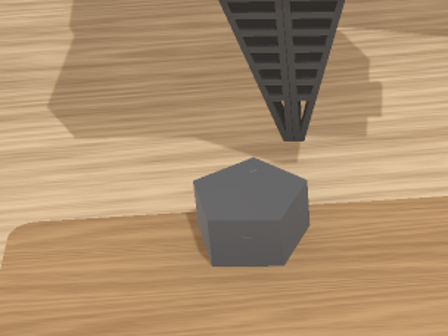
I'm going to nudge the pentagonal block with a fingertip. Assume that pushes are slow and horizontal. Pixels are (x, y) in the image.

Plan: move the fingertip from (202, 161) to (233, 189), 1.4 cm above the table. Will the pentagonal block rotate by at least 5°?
No.
